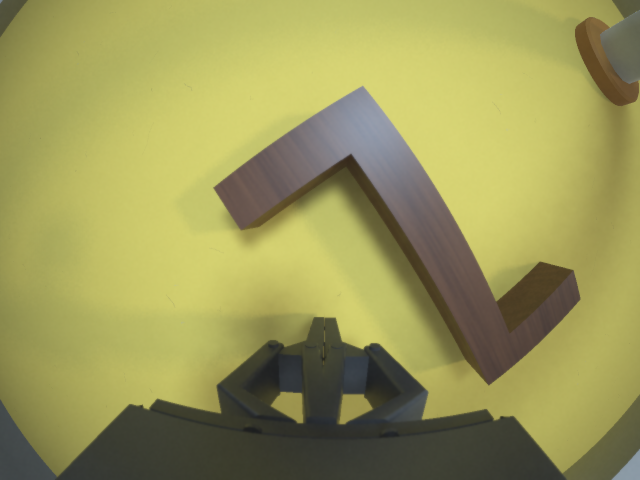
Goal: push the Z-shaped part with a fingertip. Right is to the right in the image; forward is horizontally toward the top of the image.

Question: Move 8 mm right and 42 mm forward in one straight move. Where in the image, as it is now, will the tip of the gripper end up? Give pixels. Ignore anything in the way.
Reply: (339, 256)

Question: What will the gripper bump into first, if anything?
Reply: Nothing
